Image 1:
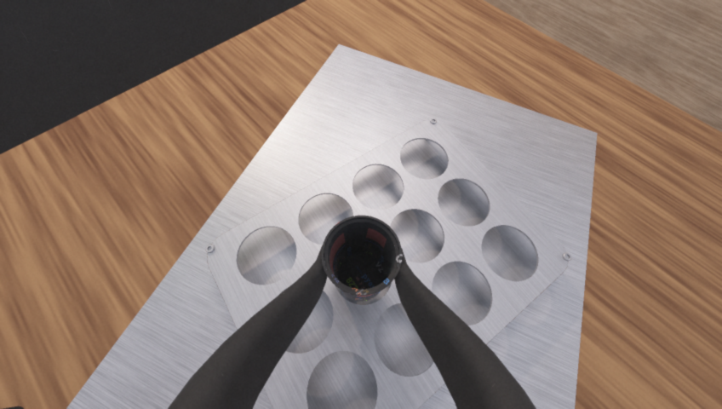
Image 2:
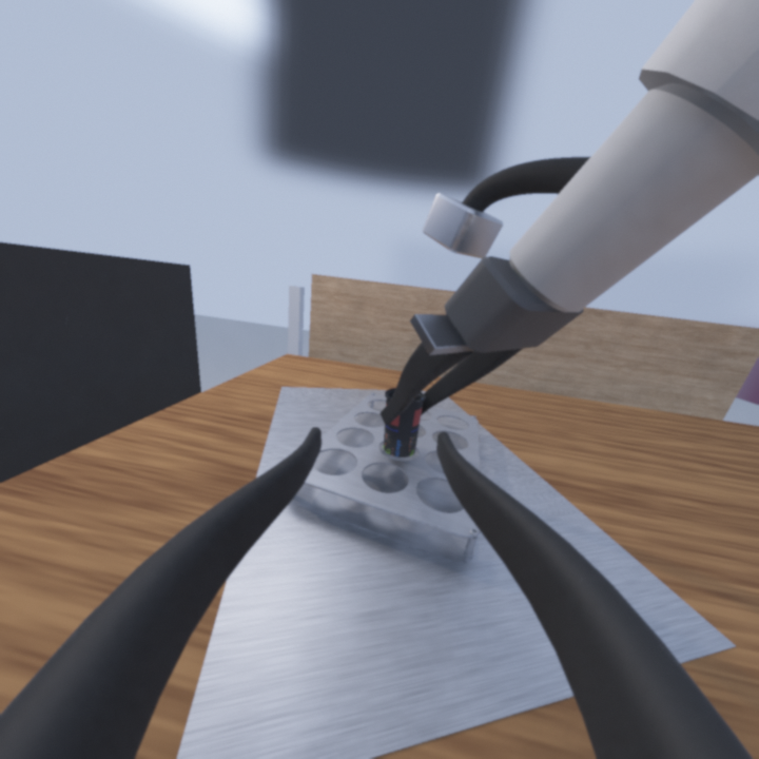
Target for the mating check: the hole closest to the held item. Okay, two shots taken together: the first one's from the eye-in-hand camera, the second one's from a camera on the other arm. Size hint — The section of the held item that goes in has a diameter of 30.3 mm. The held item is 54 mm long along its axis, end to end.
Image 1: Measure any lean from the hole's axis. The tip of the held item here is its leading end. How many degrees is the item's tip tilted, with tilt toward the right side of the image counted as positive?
1.7°
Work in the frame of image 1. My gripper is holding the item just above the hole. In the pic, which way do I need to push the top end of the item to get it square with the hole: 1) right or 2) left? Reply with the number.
1
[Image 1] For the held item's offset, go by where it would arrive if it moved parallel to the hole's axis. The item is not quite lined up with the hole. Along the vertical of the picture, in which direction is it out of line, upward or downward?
Downward
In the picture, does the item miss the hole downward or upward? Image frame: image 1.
It misses downward in the picture.
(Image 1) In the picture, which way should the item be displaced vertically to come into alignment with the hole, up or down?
Up
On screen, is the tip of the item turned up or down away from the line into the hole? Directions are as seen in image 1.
down
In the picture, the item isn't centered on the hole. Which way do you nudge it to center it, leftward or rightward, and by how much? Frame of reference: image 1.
Rightward, 1 mm
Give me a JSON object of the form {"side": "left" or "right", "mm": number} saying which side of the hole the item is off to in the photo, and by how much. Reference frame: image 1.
{"side": "left", "mm": 1}
